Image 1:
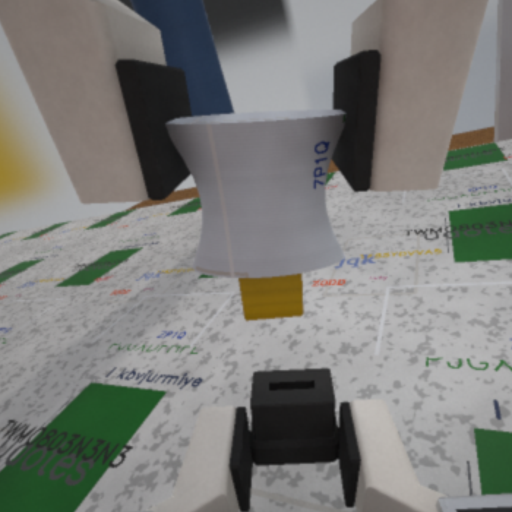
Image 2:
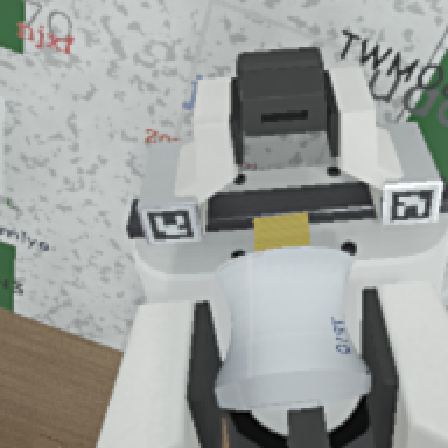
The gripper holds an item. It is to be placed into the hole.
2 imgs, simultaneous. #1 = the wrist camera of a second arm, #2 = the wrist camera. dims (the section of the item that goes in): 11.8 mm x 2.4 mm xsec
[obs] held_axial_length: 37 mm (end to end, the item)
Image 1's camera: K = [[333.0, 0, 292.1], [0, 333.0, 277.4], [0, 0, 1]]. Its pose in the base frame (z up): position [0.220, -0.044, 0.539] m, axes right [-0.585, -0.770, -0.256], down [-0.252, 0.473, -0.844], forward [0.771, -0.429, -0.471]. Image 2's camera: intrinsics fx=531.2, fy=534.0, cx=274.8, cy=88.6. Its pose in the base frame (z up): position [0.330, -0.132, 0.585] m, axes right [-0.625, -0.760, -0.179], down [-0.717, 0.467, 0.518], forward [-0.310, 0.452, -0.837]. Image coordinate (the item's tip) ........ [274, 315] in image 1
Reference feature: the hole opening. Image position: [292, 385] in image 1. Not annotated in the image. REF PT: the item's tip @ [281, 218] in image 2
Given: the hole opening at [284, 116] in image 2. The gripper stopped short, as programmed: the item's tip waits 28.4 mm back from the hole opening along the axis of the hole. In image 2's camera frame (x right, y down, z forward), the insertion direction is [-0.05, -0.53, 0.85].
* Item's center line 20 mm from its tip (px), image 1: [265, 223]
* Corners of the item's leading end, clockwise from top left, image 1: [246, 313], [300, 309], [302, 316], [246, 320]
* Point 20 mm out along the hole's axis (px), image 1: [289, 325]
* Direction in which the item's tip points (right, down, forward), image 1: [0.04, 0.85, 0.53]
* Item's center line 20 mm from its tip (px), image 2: [286, 300]
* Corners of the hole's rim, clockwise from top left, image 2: [260, 114], [307, 110], [308, 118], [261, 122]
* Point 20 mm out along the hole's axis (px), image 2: [290, 167]
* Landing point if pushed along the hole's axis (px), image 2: [275, 139]
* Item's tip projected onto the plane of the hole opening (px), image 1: [281, 408]
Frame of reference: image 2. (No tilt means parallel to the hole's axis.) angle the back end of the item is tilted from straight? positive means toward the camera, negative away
-2°
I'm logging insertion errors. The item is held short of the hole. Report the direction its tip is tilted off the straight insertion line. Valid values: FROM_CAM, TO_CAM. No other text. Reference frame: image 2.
TO_CAM
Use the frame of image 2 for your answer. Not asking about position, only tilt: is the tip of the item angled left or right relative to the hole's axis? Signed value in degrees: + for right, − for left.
+1
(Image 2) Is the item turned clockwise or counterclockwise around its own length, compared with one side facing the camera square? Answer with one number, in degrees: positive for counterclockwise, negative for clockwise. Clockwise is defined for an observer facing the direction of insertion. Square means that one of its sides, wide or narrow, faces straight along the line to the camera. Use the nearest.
+4
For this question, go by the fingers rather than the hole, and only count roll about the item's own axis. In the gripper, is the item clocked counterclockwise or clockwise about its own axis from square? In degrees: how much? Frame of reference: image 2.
3° counterclockwise
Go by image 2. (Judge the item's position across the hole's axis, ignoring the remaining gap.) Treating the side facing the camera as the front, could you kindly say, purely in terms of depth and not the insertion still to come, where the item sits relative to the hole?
Behind it
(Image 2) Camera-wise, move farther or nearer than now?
Nearer
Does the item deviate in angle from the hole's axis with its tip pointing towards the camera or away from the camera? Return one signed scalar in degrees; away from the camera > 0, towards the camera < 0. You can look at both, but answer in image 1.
+2
